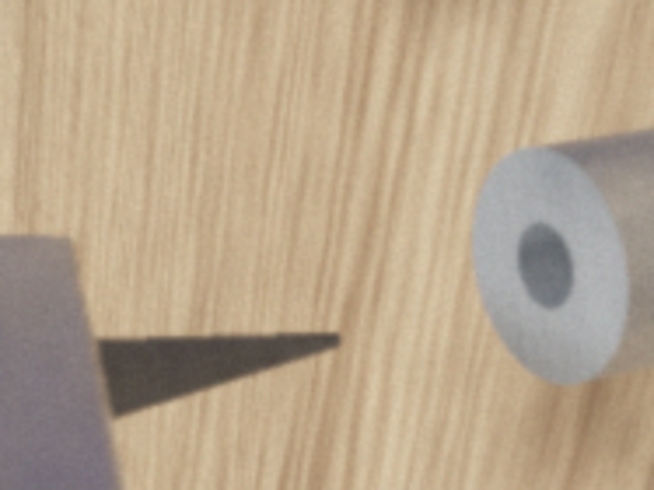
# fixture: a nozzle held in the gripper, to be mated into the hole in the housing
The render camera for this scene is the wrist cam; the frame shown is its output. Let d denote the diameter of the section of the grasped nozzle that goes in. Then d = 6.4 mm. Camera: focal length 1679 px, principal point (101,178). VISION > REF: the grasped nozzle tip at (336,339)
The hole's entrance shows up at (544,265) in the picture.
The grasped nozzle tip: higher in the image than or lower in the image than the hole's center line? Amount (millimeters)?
Lower, 2.6 mm
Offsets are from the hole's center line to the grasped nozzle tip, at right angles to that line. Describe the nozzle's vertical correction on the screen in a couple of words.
Move it up
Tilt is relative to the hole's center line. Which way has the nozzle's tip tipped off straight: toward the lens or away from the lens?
Away from the lens, by 6°.
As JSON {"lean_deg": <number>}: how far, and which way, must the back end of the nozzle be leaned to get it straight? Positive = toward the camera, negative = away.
{"lean_deg": -6}
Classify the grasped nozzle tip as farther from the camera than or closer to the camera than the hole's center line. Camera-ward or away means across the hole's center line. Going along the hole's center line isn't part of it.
Farther
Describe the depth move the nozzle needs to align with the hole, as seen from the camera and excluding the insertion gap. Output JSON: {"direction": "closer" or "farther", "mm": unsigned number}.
{"direction": "closer", "mm": 1.8}
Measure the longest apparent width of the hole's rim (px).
88 px
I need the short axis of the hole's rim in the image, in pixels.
54 px
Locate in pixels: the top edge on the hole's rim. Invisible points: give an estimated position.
(535,223)
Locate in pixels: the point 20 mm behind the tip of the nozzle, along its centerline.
(112,377)
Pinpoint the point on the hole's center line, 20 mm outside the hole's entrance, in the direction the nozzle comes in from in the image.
(334,305)
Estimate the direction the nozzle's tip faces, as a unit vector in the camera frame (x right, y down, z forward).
[0.87, -0.09, 0.48]
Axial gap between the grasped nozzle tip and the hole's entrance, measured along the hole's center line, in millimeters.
19.4 mm
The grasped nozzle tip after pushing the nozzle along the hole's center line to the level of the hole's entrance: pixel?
(538,299)
